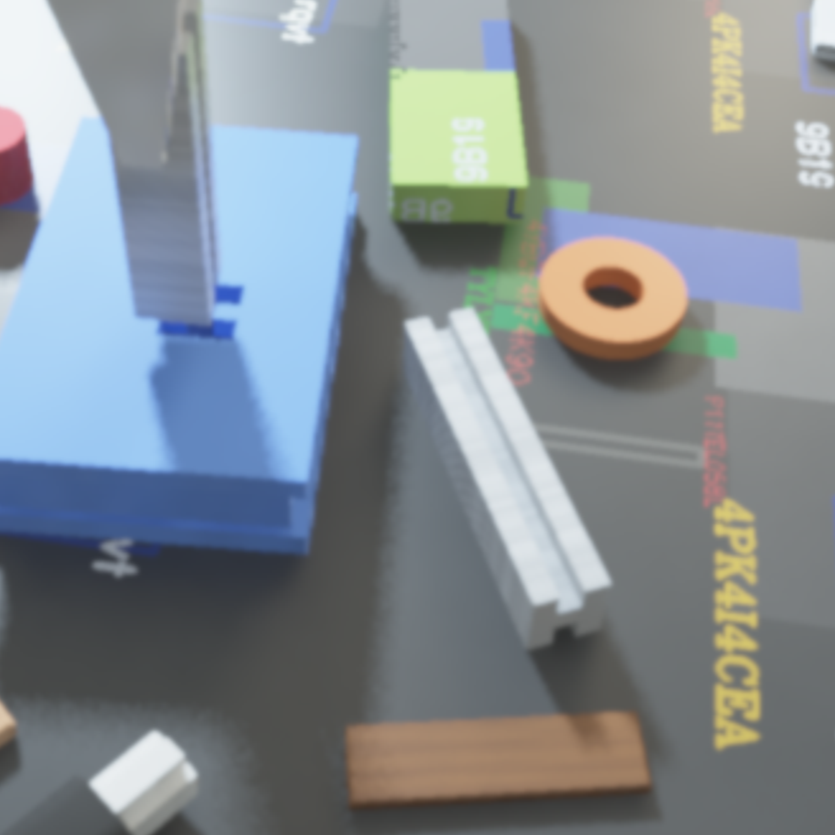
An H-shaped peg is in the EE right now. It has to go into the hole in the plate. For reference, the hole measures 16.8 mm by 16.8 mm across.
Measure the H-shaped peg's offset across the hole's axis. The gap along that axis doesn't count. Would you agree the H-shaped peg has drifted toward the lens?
Yes
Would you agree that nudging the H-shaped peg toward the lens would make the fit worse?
Yes
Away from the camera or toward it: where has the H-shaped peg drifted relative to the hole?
Toward it
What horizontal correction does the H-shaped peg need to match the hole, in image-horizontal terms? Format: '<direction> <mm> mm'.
right 4.3 mm
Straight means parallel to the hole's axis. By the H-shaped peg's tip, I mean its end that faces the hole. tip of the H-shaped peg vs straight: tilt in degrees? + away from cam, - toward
+8°
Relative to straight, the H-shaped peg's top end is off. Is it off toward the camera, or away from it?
toward
